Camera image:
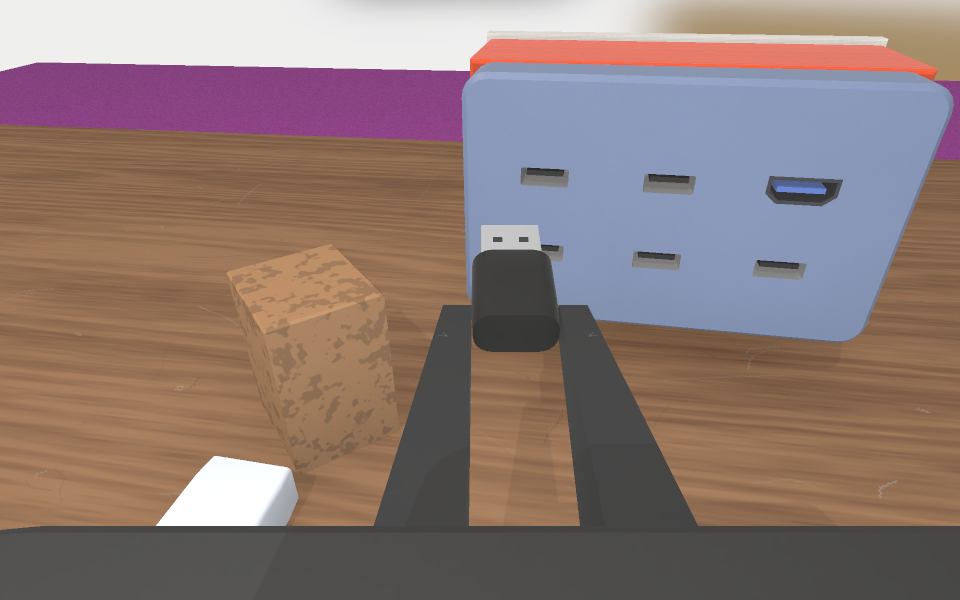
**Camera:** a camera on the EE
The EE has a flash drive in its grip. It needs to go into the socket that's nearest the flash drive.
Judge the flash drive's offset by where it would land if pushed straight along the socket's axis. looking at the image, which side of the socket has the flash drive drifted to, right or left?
left

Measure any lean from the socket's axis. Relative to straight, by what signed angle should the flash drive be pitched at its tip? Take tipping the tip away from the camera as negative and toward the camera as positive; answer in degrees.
-5°

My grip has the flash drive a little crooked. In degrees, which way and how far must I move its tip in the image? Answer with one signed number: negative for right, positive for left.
-12°

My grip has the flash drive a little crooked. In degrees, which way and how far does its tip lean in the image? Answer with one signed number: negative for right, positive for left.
12°

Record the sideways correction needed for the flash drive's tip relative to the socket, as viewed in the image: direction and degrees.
Right, 12°
